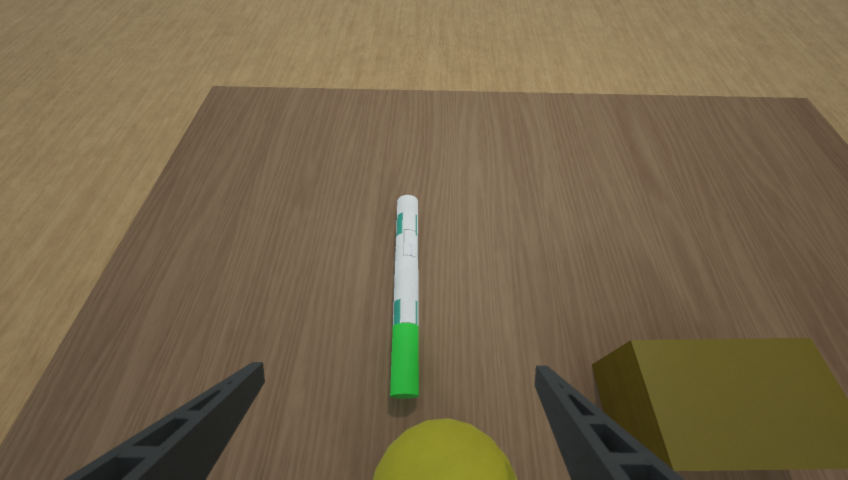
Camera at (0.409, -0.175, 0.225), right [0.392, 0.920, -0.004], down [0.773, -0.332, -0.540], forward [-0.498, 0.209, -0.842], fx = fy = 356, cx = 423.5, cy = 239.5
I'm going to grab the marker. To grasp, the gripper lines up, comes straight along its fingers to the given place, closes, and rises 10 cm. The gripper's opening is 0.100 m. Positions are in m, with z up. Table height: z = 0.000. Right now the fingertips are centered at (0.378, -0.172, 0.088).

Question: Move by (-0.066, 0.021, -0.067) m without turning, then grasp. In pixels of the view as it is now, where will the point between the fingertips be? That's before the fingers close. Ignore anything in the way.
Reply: (399, 284)

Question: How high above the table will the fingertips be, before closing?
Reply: 0.020 m

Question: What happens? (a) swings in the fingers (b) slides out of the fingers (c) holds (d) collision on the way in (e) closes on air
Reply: e

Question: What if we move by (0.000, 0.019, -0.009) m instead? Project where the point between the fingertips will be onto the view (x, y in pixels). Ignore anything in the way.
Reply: (444, 359)

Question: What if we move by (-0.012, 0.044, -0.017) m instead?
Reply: (483, 315)

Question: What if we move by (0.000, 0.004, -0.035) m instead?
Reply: (412, 387)

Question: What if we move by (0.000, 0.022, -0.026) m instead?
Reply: (448, 366)

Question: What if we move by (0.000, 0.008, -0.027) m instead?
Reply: (420, 379)

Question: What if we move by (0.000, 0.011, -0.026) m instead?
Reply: (425, 377)

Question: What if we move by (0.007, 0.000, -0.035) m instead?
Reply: (409, 406)
